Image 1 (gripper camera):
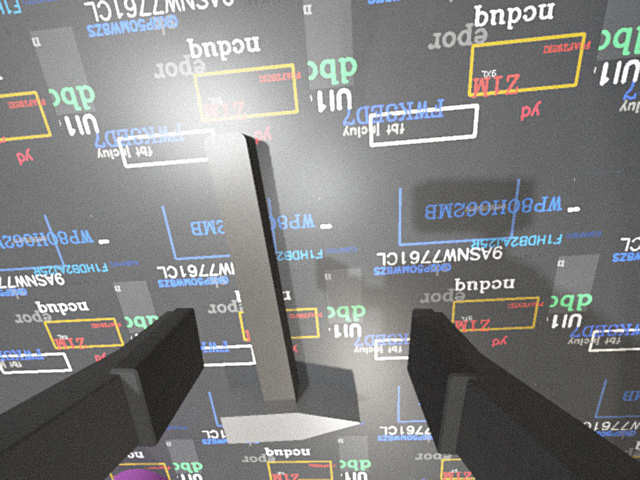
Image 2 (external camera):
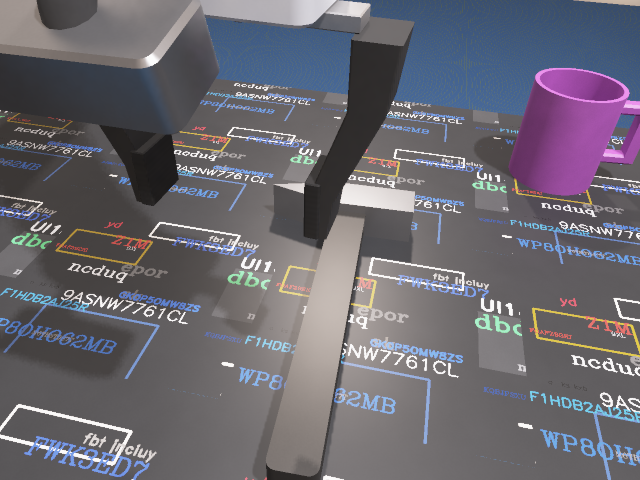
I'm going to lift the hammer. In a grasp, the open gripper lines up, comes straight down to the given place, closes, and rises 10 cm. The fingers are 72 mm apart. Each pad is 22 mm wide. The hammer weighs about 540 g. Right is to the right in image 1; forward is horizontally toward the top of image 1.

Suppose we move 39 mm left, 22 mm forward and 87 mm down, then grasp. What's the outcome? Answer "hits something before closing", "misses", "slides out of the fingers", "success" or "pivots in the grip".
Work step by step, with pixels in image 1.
Open fingertips: (200, 222) and (310, 221)
Their height above the table: 14 mm
Way in: clear.
The fingers overlap it by 7 mm from their tips.
Width at the pads: 25 mm
Once gripped, the pads press on it head-on.
Weight: about 540 g
Center of mass: (278, 399), 147 mm horizontally from the middle of where it's gripped
That's more twist than the pads can resist.
Answer: pivots in the grip

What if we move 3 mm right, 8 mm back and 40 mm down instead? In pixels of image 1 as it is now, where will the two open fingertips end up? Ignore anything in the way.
(246, 301) and (389, 301)

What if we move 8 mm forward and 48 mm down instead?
(242, 265) and (383, 265)

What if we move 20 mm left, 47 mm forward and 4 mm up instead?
(100, 206) and (354, 202)
